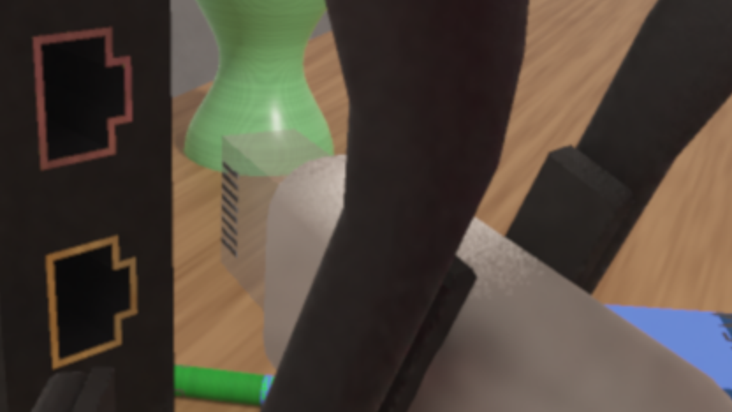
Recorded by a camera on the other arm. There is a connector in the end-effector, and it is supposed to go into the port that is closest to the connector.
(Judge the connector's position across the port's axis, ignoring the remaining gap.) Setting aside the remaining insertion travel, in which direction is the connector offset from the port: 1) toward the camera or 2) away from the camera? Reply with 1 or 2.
2

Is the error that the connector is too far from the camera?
Yes

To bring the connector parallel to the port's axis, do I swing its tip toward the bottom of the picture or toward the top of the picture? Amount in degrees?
9 degrees down

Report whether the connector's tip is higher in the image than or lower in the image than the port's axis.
Lower

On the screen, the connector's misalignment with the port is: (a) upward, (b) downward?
(b) downward

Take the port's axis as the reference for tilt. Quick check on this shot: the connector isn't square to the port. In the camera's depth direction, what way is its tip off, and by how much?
Away from the camera, 15°

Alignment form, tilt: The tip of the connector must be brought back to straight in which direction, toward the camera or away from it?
The tip must be brought back 15° toward the camera.
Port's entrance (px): (76, 98)
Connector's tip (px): (256, 194)
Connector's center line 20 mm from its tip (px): (362, 294)
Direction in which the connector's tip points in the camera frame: [-0.47, -0.36, 0.81]
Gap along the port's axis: 28.2 mm
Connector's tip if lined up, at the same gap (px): (250, 175)
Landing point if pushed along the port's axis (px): (82, 115)
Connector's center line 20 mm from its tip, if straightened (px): (427, 273)
